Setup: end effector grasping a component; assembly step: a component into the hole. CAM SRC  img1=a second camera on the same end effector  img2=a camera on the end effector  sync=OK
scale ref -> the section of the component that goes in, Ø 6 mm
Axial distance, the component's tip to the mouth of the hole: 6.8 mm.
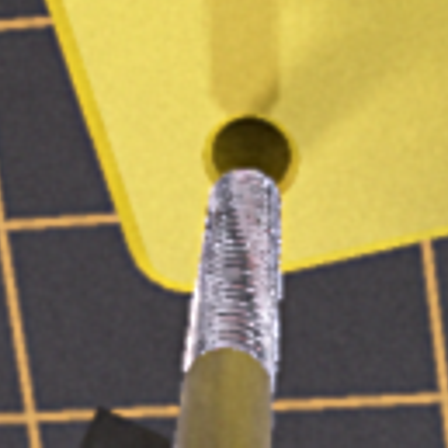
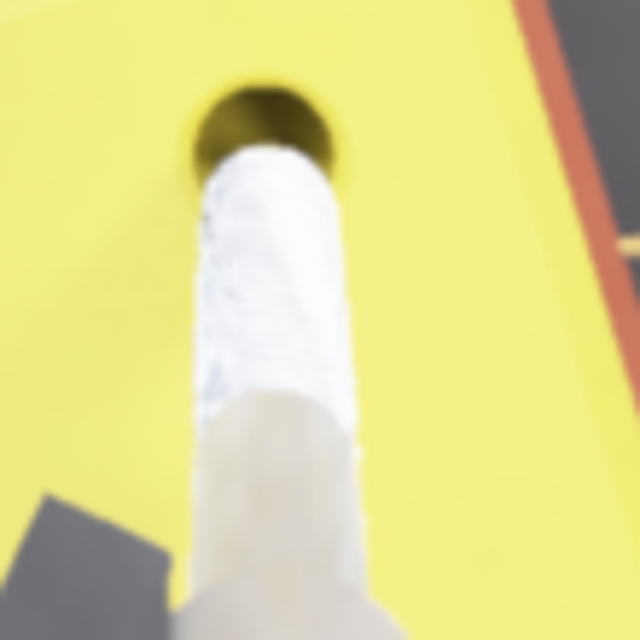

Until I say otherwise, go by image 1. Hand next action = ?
It's lined up and straight, so slide it straight in.

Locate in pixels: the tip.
[245, 202]

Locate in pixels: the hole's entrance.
[250, 158]

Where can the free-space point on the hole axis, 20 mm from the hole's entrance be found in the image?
[238, 294]

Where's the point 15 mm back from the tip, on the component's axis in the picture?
[235, 312]

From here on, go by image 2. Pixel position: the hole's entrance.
[264, 161]

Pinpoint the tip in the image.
[268, 213]

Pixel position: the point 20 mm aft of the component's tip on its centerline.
[274, 423]

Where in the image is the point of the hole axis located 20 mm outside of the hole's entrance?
[269, 350]

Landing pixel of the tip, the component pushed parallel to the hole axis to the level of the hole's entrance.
[266, 156]

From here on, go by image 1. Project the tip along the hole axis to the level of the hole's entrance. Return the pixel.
[249, 161]

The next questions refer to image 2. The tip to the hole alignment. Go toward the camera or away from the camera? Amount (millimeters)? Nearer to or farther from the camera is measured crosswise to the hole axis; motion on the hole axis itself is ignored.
0.2 mm away
